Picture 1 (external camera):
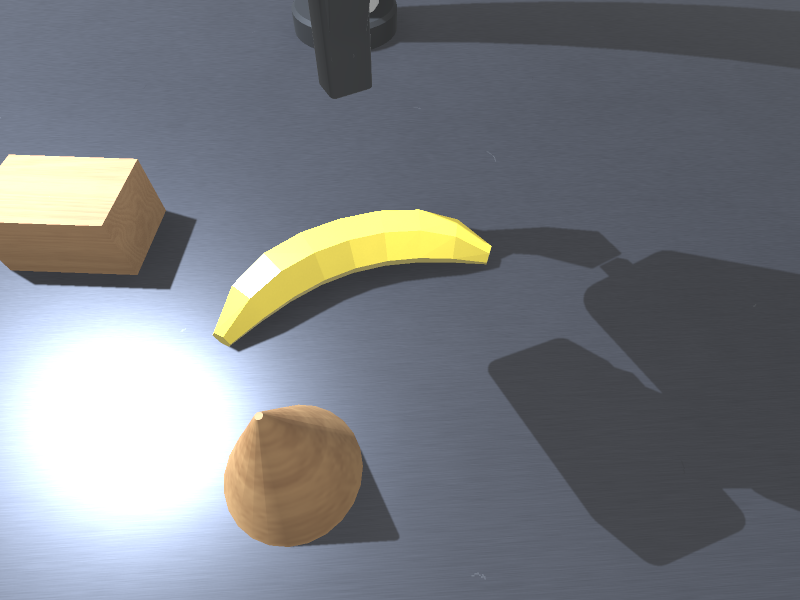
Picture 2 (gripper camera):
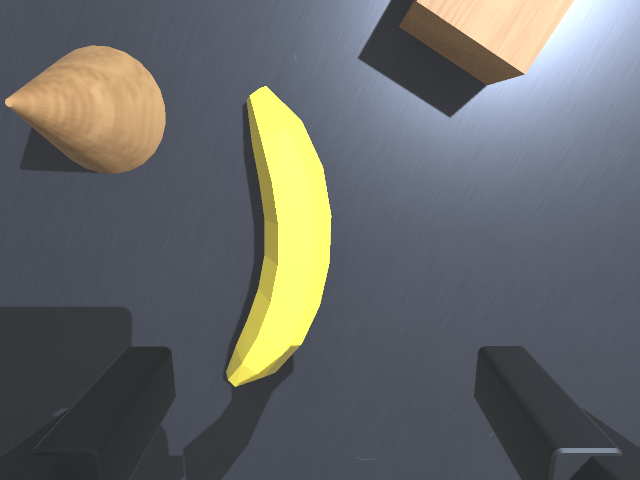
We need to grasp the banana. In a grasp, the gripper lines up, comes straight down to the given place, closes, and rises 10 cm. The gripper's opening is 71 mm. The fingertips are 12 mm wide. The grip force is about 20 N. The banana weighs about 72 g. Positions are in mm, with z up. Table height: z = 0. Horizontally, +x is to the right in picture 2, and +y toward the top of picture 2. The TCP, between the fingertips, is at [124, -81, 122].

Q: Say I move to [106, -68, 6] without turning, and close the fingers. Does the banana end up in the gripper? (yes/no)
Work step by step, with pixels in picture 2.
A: Open fingertips: [214, 221] and [358, 221]
Their height above the table: 6 mm
Way in: clear.
The fingers overlap it by 21 mm from their tips.
Width at the pads: 31 mm
Once gripped, the pads press on it about 5° from head-on.
Weight: about 72 g
Center of mass: [284, 256], 19 mm horizontally from the middle of where it's gripped
The pads can hold that.
Answer: yes
